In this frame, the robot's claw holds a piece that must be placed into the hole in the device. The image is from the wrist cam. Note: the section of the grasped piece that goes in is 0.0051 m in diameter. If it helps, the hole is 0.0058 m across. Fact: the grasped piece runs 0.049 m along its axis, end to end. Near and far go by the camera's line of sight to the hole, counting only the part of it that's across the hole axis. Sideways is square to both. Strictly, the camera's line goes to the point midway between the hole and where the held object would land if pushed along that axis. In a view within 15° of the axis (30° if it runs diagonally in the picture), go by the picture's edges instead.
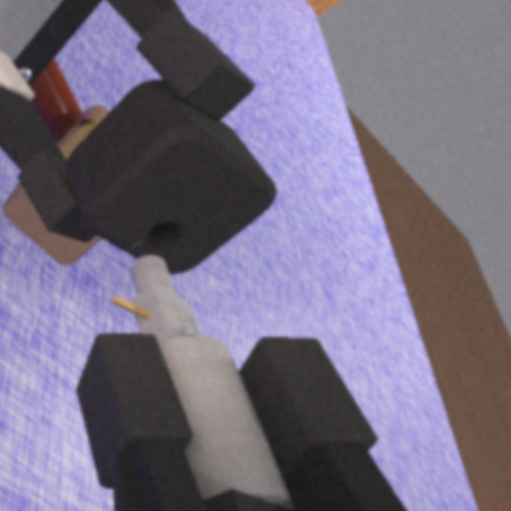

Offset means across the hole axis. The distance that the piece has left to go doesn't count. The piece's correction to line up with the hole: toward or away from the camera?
Away
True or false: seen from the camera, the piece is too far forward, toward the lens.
True
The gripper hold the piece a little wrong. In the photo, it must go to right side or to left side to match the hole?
Right side
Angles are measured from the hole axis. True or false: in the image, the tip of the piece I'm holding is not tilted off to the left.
True
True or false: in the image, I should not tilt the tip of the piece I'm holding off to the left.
False
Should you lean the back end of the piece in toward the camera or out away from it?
toward
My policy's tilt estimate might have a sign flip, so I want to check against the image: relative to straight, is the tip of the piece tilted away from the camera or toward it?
The tip is tilted toward the camera.
